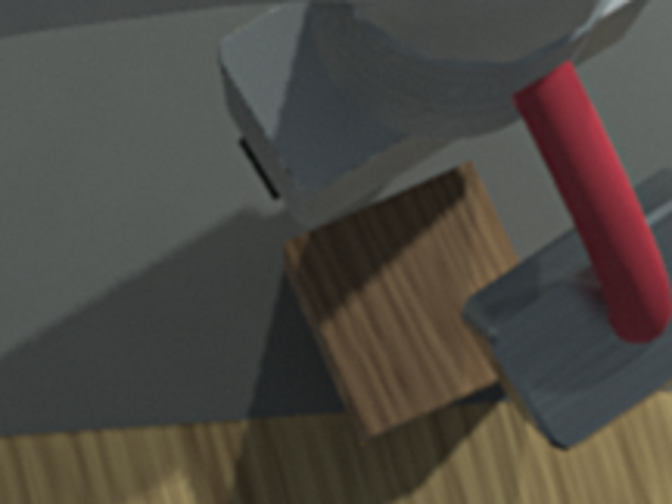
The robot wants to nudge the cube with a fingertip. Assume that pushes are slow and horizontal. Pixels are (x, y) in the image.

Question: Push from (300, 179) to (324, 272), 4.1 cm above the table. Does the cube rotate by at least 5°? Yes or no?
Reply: Yes
